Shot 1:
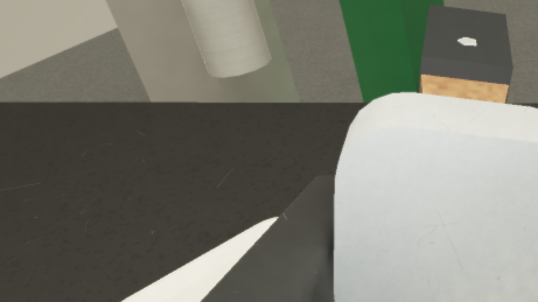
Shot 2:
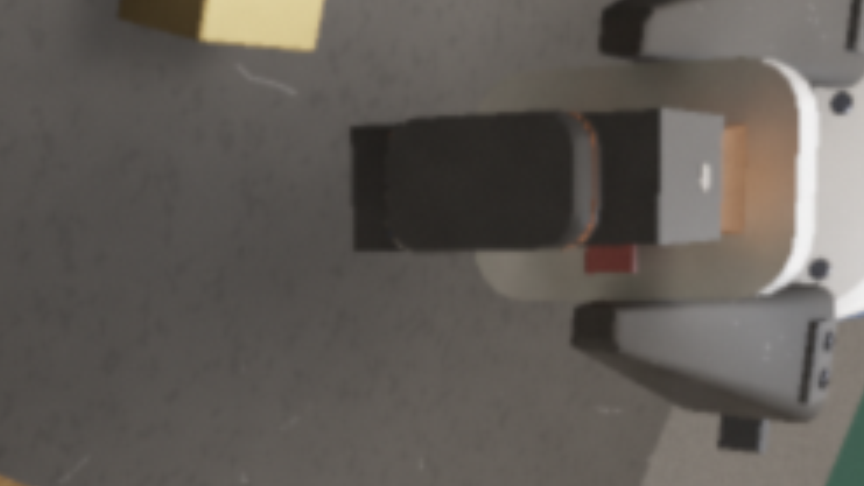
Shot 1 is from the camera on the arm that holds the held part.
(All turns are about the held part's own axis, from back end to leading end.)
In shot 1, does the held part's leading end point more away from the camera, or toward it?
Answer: away
